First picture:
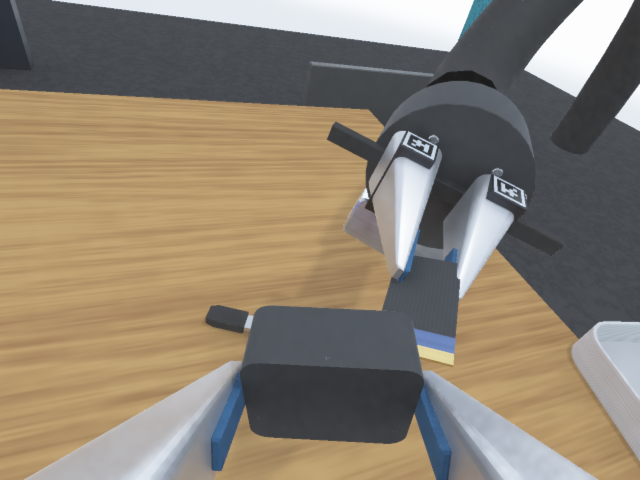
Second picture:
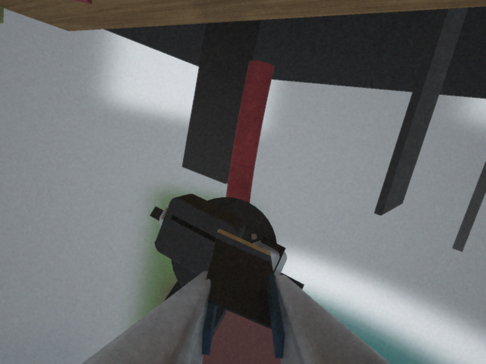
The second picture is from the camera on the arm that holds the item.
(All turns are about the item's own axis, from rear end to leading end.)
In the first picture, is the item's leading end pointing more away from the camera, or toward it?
Toward
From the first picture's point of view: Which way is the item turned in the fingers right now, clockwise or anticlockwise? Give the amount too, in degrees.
23 degrees anticlockwise
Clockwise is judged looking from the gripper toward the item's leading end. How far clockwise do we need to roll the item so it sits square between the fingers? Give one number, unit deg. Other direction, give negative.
-23
